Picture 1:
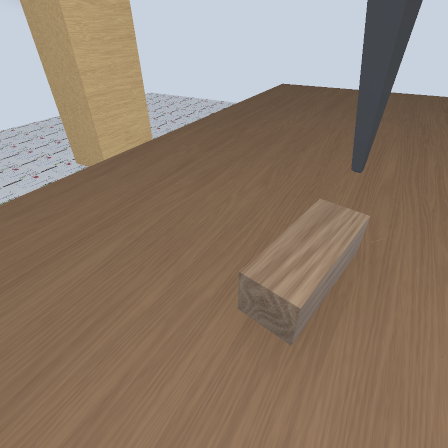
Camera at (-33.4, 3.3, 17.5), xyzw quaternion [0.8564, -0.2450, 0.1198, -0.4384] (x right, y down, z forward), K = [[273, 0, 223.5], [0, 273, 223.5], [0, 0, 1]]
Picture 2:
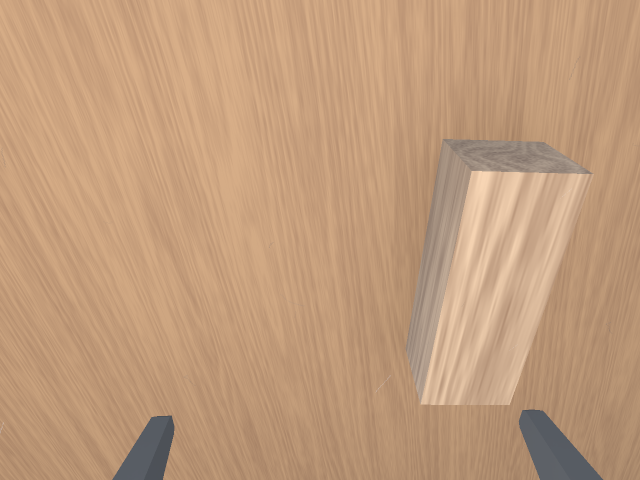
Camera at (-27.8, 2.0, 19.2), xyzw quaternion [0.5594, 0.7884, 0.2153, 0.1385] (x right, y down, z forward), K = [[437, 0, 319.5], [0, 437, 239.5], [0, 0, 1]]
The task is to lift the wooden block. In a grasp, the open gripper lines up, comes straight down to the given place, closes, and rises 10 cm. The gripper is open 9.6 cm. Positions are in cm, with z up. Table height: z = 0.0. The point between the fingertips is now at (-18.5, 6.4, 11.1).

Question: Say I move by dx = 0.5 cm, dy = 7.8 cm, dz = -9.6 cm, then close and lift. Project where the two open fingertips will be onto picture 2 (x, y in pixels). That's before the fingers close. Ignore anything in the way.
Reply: (379, 297) and (567, 294)

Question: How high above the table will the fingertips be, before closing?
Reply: 1.6 cm

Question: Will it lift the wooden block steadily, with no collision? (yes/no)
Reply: yes

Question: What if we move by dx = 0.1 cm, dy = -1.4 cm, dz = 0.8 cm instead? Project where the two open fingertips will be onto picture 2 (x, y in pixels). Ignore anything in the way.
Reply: (108, 438) and (483, 431)

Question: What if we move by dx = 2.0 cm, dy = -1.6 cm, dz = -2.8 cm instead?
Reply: (137, 378) and (414, 374)

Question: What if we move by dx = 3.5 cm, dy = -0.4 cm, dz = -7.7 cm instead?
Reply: (194, 325) and (402, 322)

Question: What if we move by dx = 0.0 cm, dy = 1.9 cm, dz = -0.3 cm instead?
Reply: (242, 424) and (571, 419)

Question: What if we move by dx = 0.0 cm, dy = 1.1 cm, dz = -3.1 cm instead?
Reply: (230, 349) and (510, 346)
